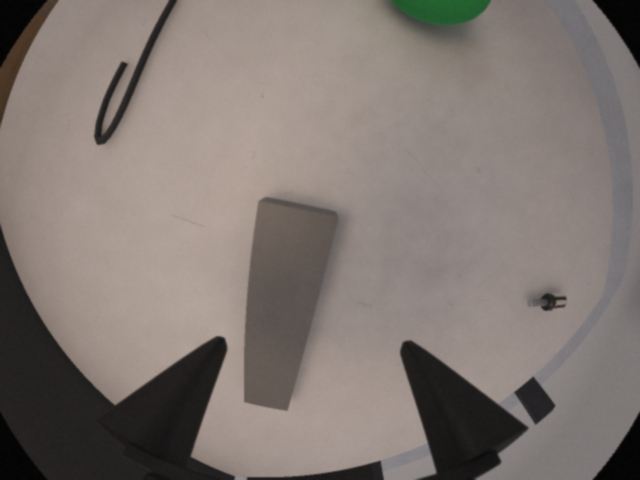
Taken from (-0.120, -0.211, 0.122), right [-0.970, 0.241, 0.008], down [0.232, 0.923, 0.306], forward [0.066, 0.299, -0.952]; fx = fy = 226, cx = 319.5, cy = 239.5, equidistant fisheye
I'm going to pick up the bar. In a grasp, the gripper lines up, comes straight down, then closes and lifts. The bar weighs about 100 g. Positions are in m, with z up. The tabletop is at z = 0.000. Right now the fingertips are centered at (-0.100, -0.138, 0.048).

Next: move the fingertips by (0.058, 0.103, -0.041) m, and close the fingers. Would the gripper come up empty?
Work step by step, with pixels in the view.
Open fingertips: (238, 394) and (327, 402)
Their height above the table: 0.007 m
Way in: clear.
The fingers overlap it by 0.009 m from their tips.
Width at the pads: 0.039 m
Once gripped, the pads press on it head-on.
Weight: about 100 g
Center of mass: (276, 336), 0.087 m horizontally from the middle of where it's gripped
The pads can hold that.
Answer: No
